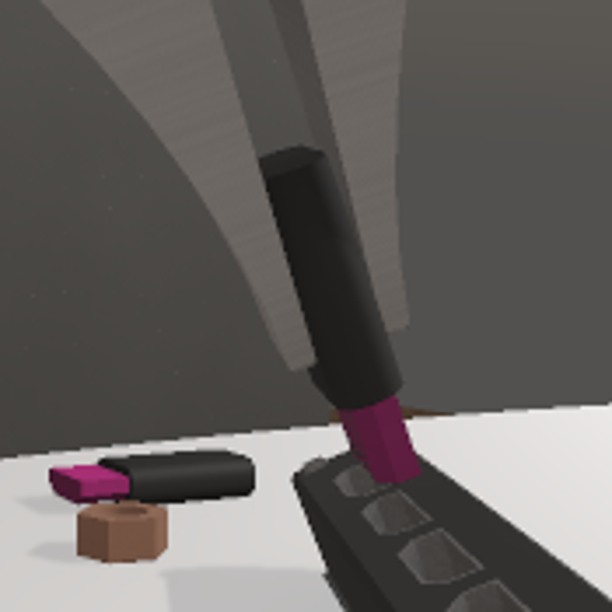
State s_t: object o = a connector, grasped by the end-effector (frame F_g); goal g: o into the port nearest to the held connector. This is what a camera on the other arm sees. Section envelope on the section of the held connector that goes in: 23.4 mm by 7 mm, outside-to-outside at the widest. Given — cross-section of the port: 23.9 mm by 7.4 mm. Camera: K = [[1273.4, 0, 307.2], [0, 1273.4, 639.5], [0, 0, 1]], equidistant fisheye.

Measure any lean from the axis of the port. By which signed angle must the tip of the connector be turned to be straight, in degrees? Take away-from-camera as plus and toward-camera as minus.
-9°
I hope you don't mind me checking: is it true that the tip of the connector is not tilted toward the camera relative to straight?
Yes
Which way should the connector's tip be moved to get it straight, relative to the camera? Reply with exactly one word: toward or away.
toward
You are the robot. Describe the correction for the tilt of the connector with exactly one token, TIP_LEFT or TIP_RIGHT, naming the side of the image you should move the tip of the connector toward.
TIP_RIGHT
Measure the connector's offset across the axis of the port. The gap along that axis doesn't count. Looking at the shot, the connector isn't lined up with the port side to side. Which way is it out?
Right
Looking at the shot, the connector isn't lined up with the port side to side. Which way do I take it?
Left
